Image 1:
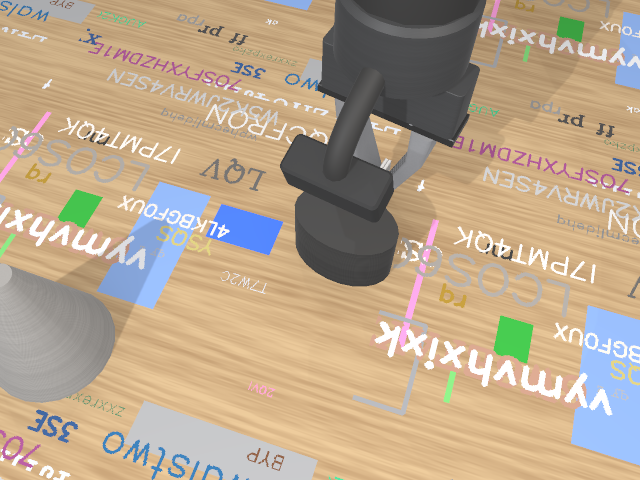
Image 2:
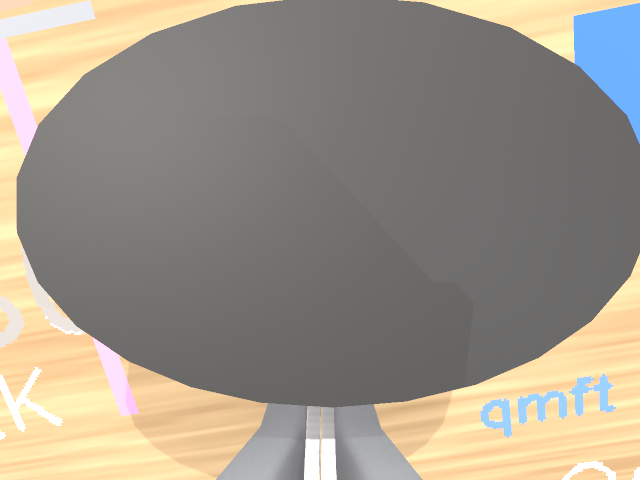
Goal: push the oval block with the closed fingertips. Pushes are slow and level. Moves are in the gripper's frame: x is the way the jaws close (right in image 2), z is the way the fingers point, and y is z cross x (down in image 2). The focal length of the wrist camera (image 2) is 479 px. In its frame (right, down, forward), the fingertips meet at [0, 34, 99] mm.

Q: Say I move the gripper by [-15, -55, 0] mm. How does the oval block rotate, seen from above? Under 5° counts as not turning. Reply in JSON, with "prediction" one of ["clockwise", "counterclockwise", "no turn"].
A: {"prediction": "clockwise"}
